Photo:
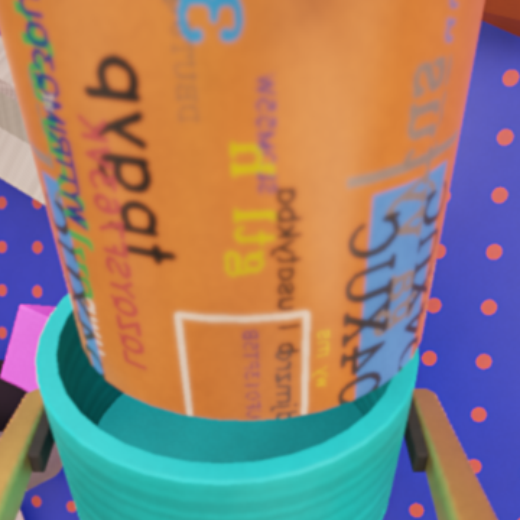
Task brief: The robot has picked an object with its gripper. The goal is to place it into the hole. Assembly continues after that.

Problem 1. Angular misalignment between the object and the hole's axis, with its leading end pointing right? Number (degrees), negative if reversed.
1

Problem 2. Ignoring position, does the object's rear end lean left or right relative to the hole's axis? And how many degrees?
1° left

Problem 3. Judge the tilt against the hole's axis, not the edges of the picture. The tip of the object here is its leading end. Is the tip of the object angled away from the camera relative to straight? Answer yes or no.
no

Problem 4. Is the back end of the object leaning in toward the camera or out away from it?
away

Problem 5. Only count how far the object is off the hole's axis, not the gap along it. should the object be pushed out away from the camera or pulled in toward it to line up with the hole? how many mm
pushed out away from the camera, 0.8 mm

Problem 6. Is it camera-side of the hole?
Yes.
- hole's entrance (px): [227, 335]
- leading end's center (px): [251, 312]
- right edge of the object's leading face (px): [419, 305]
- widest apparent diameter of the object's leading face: 341 px
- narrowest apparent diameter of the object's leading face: 181 px
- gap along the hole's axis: 5.0 mm
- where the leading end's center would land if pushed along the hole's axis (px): [251, 338]
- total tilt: 6°
